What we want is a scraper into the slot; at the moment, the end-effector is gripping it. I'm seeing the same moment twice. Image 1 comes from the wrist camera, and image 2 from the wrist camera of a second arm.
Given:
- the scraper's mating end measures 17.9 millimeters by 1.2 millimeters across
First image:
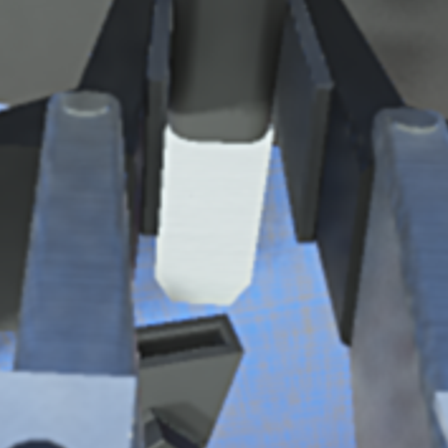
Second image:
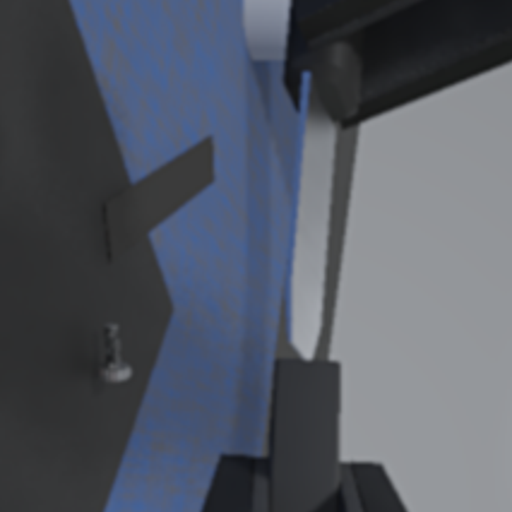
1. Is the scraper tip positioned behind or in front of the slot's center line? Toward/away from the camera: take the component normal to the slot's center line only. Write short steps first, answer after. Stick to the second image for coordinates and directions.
The second image: tip at (299, 353), slot at (302, 399)
The first image: tip at (200, 302), slot at (176, 341)
Let g be the gap along the axis, d the offset away from the second image's camera, and s the offset to the right in the second image
s ≈ -0.7 mm
In the second image it looks 8.0 mm out along the axis: 0.88 g - 0.47 d = 8.0
In the first image it looks 2.2 mm across the axis (right is positive): 0.86 d + 0.52 s = 2.2
Solving: g = 10.7 mm, d = 3.0 mm
Answer: behind
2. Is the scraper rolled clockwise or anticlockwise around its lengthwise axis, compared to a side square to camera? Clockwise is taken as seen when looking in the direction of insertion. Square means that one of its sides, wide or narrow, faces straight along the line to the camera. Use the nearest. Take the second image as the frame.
clockwise
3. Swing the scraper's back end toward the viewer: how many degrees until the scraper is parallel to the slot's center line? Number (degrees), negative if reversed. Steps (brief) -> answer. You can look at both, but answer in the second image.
Tip at (299, 353)
50 mm back along its center line: (320, 97)
If it were straight, that would be at (308, 131)
The difference has a component of 38.1 px toward the viewer
At about 4.05 px/mm, that's 38.1 / 4.05 = 9.4 mm
Its back end leans asin(9.4 / 50) = 11° that way, so its tip points away from the viewer
Answer: -11
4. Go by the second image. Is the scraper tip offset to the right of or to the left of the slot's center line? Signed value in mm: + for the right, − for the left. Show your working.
Tip at (299, 353), slot at (302, 399)
Gap along the axis ≈ 10.7 mm
Pushed straight in, it lands at (297, 407)
Its miss has a component of 4.3 px to the left
Scale that way ≈ 5.91 px/mm
Offset = 4.3 / 5.91 = 0.7 mm
Answer: -0.7
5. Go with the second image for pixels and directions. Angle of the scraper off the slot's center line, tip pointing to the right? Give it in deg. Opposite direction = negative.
-2
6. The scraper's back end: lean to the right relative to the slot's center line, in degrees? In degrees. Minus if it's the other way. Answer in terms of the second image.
+2
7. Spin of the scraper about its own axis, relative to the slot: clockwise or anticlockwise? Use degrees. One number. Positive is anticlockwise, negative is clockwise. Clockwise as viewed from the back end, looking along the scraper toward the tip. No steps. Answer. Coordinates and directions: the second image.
-20
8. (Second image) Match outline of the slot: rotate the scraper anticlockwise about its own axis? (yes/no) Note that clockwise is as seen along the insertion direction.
yes
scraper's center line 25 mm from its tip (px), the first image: (208, 219)
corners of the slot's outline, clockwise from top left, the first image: (123, 340), (219, 325), (226, 342), (129, 358)
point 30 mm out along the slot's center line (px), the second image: (307, 251)
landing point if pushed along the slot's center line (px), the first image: (188, 336)
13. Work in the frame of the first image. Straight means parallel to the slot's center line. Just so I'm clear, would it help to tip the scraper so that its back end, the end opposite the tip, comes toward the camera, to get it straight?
No
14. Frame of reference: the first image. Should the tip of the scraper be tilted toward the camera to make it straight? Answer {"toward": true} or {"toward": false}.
{"toward": true}
